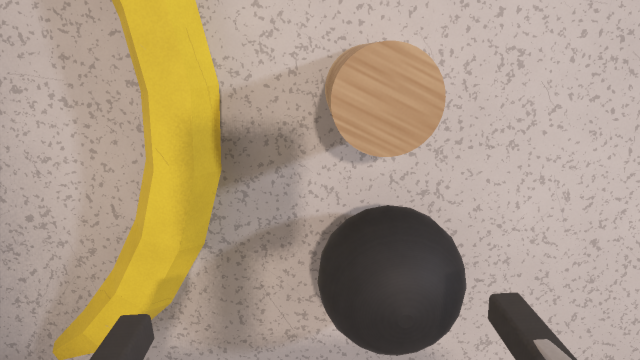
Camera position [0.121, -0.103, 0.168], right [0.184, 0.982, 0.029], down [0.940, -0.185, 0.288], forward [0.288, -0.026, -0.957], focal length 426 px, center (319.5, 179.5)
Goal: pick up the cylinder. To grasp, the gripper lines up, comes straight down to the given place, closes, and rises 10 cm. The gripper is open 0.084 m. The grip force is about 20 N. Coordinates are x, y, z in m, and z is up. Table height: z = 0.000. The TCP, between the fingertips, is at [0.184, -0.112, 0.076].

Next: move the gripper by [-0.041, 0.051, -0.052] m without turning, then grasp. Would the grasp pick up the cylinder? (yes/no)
yes
